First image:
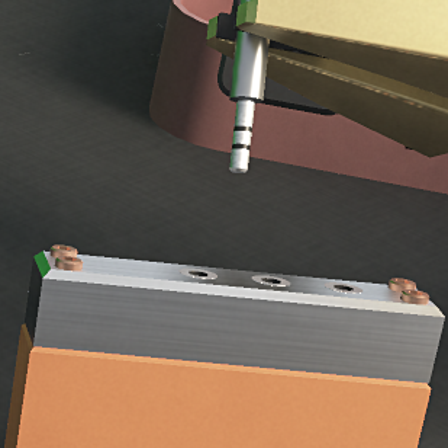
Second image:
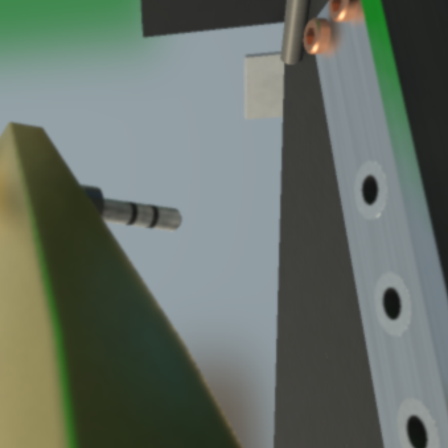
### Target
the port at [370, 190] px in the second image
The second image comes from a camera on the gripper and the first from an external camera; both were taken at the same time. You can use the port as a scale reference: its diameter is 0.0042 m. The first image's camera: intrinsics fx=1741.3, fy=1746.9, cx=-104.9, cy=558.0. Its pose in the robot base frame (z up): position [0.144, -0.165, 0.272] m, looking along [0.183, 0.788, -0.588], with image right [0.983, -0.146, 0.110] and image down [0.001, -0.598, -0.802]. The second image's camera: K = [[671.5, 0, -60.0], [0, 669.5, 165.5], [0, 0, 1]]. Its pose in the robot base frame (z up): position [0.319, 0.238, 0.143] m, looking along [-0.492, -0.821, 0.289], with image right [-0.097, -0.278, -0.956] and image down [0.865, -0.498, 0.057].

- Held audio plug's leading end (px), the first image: [238, 172]
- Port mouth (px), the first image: [198, 273]
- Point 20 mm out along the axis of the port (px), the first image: [215, 177]
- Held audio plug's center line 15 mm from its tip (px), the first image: [246, 95]
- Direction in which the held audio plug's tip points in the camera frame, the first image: [-0.10, 0.99, 0.05]
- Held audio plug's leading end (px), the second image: [176, 220]
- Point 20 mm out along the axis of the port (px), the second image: [217, 186]
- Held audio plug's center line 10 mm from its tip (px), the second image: [117, 211]
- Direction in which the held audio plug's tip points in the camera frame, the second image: [0.96, 0.14, 0.24]
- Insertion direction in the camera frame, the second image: [1.00, 0.02, -0.09]
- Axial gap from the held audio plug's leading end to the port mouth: 23 mm
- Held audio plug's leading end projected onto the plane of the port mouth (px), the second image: [338, 225]
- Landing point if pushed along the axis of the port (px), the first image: [216, 287]

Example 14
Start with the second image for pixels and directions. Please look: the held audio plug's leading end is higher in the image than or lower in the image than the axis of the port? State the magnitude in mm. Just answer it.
Lower, 5 mm

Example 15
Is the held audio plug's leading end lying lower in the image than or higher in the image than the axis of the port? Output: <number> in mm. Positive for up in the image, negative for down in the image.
-5

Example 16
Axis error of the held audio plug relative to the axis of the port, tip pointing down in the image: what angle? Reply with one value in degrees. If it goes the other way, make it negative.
6.0

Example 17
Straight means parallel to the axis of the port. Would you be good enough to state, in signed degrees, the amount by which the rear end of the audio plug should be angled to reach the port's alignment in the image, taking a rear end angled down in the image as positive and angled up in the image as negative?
+6.0°

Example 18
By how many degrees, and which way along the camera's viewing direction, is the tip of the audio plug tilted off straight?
19.8° away from the camera

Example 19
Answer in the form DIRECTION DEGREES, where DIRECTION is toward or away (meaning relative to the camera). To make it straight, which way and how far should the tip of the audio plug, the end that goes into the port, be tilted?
toward 19.8

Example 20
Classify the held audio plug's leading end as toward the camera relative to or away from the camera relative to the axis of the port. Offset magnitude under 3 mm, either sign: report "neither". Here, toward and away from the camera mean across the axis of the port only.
Away

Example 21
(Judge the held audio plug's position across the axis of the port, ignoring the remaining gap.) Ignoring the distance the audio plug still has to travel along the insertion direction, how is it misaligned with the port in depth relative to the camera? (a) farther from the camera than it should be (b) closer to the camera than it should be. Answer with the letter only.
a

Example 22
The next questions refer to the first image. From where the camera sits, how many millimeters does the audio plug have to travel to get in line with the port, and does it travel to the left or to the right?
4 mm, to the left
